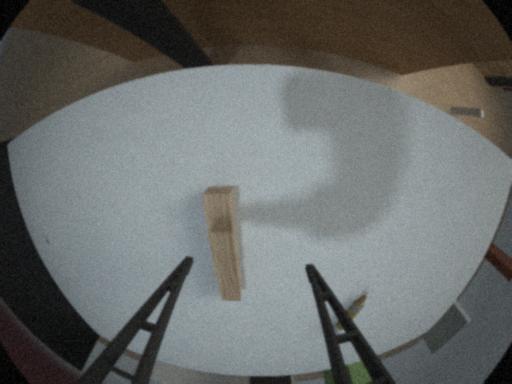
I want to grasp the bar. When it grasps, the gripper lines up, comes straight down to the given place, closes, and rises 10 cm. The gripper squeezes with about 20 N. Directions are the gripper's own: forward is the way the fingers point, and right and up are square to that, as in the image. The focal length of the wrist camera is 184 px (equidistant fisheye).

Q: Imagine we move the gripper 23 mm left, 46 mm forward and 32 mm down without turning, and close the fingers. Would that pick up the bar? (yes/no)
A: yes

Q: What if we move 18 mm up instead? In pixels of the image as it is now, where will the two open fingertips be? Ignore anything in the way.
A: (190, 238) and (311, 246)
